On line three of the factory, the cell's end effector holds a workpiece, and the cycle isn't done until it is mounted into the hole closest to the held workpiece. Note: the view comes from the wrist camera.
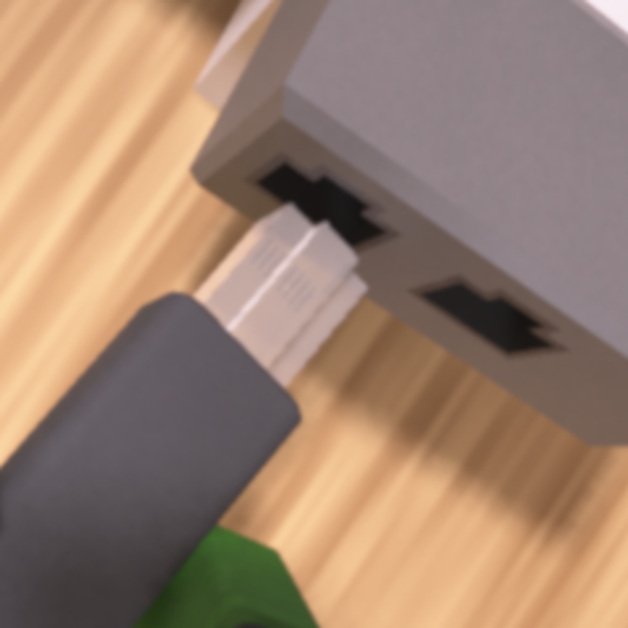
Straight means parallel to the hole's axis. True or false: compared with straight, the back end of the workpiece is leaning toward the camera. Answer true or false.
true
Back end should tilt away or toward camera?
away
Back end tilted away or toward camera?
toward
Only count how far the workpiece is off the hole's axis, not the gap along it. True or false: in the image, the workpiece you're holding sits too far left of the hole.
False
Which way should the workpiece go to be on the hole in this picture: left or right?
left
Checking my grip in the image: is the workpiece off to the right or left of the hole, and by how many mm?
Right, 1.6 mm
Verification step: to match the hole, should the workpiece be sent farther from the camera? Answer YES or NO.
NO
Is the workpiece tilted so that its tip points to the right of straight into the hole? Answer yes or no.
yes
